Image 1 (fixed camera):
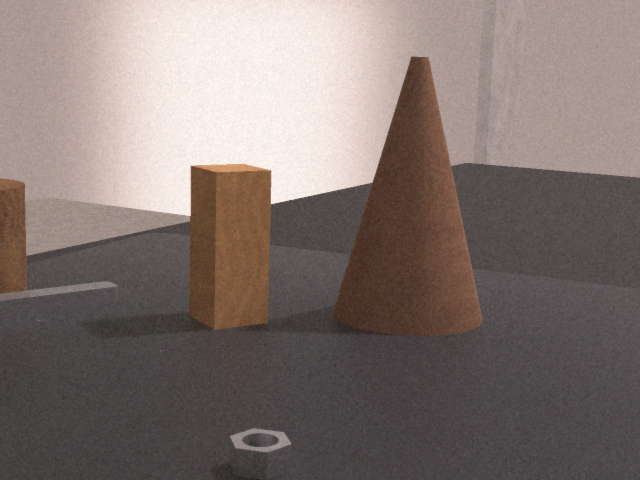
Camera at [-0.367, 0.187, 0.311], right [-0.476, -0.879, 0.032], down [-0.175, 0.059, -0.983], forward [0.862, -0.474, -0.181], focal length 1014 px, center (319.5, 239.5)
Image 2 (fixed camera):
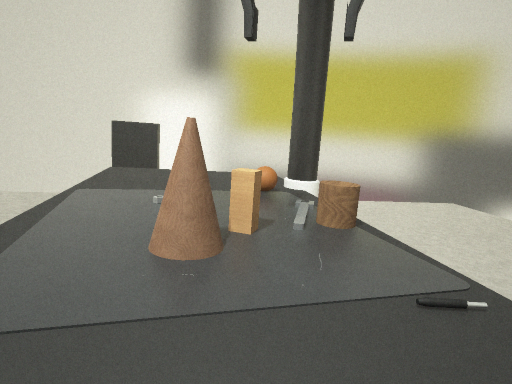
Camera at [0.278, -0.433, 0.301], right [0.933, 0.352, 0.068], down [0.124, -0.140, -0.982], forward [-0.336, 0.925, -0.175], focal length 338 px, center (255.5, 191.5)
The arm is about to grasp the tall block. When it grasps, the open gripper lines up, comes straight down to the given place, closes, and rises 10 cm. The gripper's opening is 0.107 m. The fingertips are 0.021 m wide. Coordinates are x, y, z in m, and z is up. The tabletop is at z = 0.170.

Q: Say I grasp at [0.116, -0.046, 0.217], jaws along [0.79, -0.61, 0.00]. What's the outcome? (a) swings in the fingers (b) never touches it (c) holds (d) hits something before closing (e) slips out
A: e
